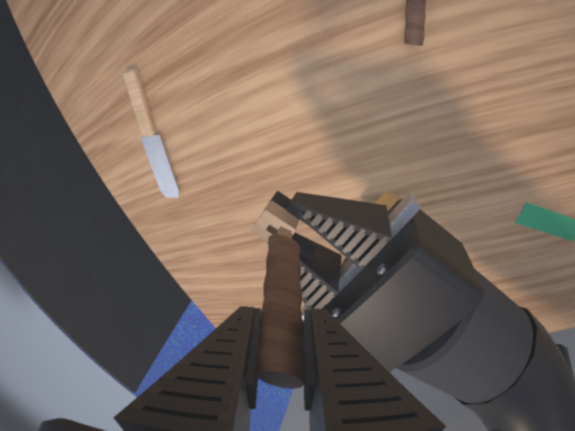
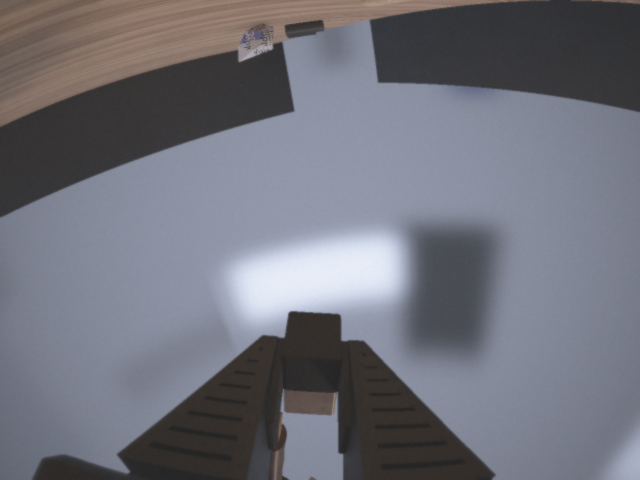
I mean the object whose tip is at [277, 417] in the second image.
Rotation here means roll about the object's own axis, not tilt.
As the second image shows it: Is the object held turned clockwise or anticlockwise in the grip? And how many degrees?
26° anticlockwise

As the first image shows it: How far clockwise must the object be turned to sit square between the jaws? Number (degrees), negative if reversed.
-26
